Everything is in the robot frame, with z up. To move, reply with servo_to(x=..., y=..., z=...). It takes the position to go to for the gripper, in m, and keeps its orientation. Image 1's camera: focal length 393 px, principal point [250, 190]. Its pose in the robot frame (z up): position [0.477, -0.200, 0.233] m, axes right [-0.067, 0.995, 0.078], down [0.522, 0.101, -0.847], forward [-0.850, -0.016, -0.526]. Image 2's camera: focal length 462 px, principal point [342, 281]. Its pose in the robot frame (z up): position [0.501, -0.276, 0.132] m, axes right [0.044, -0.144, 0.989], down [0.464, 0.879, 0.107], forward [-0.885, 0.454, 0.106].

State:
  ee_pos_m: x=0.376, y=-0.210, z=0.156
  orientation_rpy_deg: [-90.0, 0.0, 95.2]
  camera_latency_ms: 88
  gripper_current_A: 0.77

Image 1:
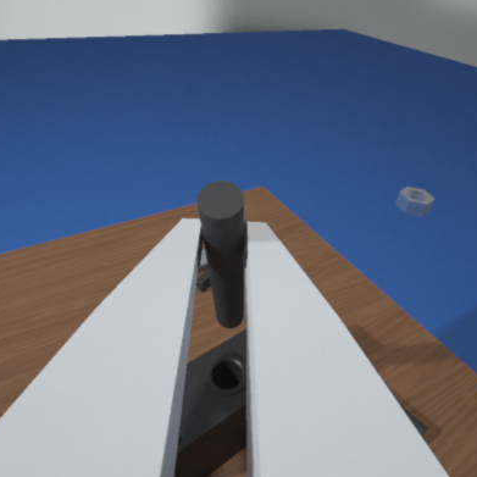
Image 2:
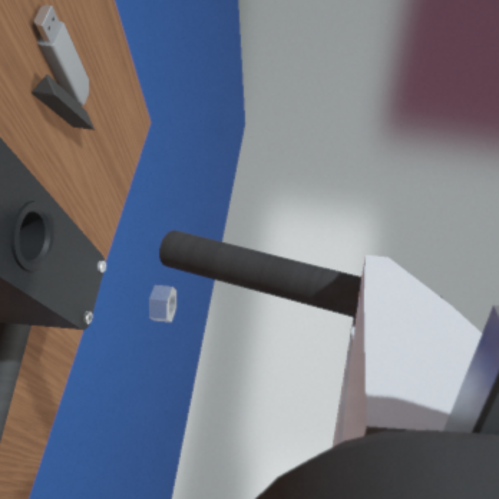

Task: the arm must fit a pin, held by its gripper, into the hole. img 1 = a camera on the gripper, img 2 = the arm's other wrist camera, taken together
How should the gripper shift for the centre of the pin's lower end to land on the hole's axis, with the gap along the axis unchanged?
servo_to(x=0.377, y=-0.209, z=0.156)
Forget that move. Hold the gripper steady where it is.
servo_to(x=0.376, y=-0.210, z=0.156)
